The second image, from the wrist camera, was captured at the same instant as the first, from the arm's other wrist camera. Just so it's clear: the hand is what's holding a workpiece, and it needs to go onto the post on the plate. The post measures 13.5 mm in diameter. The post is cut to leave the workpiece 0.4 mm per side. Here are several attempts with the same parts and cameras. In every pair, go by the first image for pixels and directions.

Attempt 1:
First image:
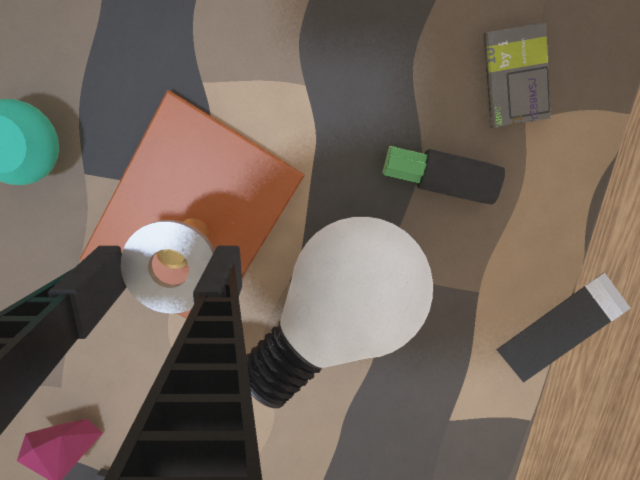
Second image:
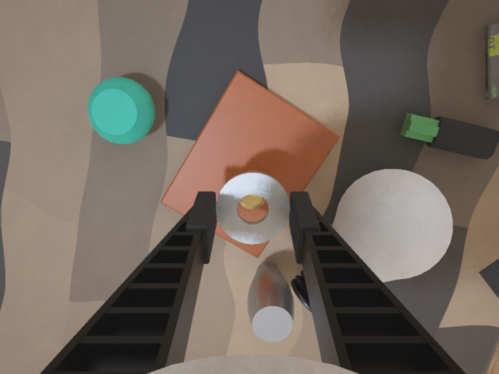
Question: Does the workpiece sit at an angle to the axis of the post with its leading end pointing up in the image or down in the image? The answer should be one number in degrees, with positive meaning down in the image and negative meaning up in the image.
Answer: 1
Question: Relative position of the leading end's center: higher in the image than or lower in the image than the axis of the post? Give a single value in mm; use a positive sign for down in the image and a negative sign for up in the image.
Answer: 4.1
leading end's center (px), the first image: x=172, y=265
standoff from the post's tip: 2.7 mm

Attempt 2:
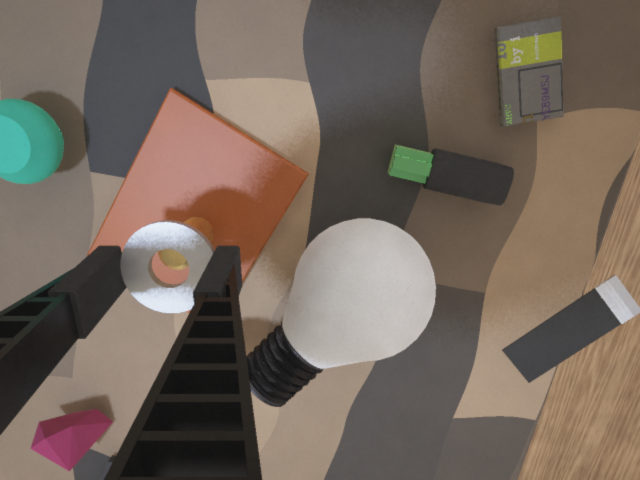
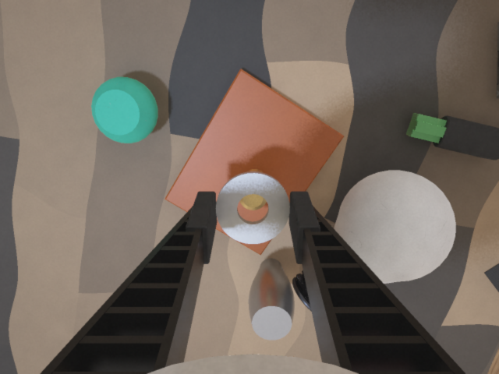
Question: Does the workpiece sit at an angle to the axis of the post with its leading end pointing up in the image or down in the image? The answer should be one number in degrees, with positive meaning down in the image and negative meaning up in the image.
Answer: 2
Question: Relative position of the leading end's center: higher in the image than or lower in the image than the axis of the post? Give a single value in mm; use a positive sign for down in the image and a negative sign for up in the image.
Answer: 3.1
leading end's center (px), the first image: x=171, y=265
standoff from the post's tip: 3.6 mm

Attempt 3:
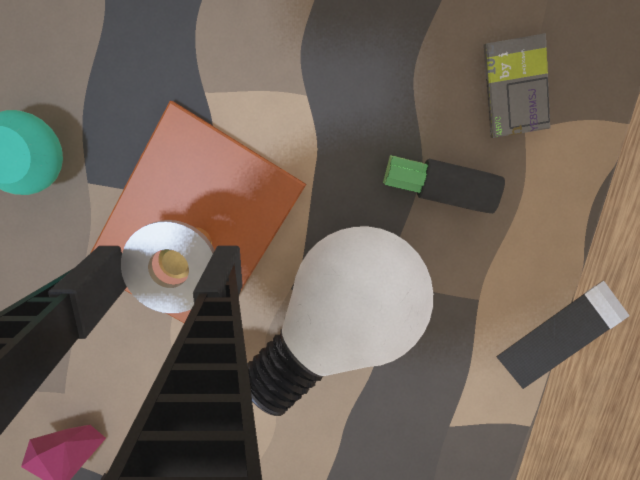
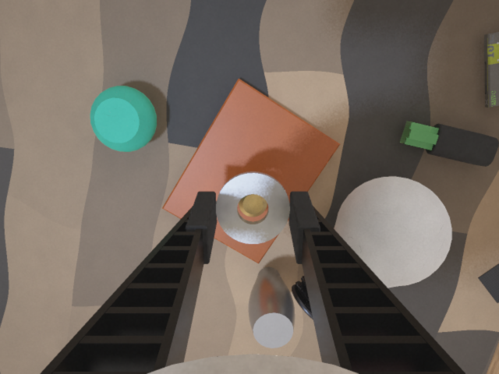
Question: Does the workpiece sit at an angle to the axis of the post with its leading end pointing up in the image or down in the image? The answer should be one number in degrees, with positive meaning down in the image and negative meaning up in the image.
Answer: 0
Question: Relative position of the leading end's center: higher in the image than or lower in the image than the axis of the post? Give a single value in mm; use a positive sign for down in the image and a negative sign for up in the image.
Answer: 0.0
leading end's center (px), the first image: x=172, y=265
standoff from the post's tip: 3.6 mm

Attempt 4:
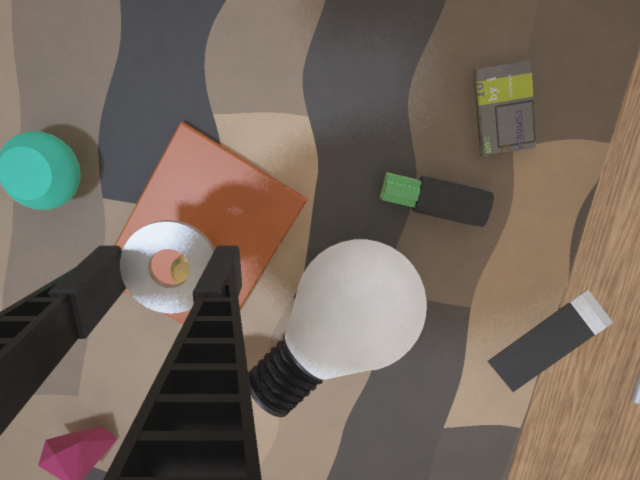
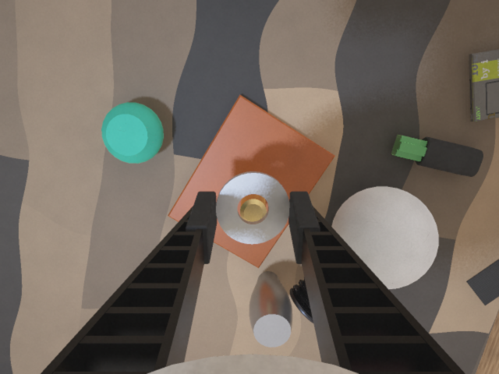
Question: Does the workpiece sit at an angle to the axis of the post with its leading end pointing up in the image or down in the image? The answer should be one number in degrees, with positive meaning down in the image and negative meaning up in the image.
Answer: 0
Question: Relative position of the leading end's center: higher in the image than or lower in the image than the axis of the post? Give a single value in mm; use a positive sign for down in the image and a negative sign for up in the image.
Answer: -7.7
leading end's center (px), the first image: x=171, y=265
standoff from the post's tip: 15.2 mm

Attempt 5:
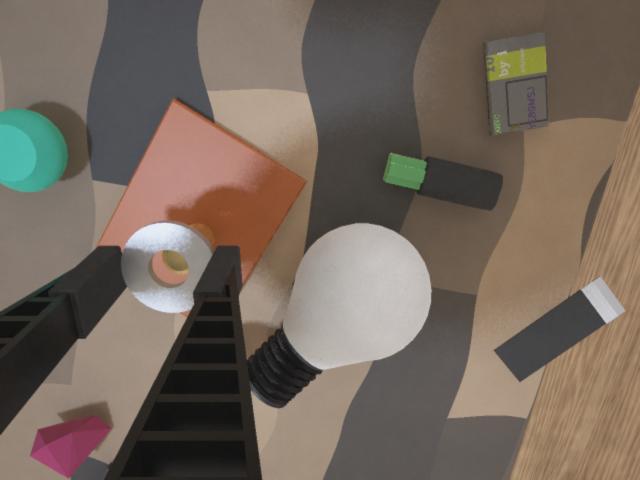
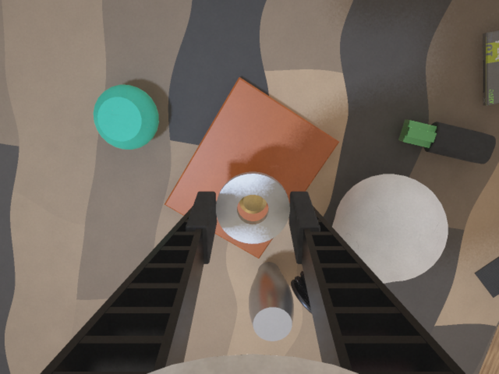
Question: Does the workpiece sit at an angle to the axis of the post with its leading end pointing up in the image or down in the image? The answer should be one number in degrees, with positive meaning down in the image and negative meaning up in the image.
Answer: -1
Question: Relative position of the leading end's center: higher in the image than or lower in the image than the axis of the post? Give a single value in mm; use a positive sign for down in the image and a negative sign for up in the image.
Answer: 0.0
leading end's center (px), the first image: x=172, y=265
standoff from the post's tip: 7.6 mm

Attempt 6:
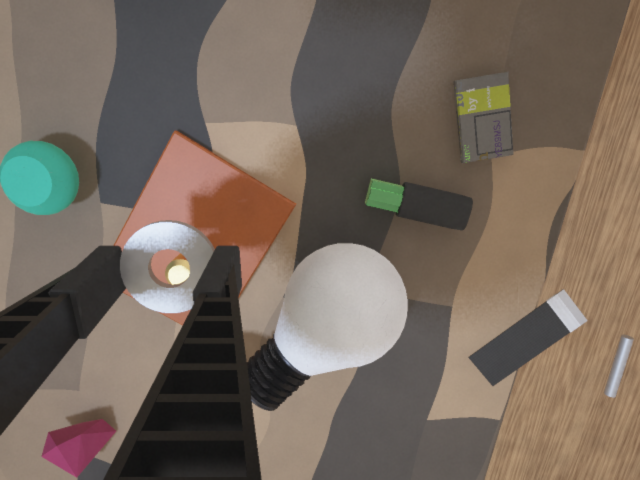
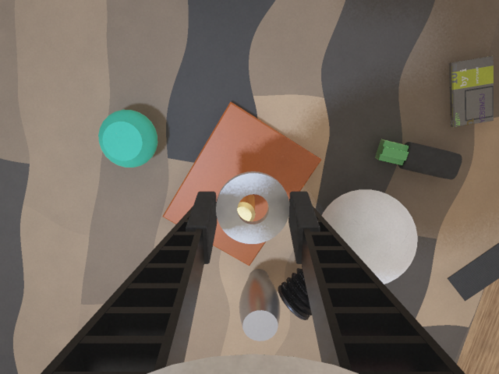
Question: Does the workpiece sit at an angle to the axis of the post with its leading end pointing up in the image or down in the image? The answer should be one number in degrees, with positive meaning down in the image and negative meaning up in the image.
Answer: 0
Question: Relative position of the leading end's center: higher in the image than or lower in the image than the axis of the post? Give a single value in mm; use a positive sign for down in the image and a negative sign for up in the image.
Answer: -12.6
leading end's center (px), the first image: x=171, y=265
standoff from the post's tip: 25.2 mm
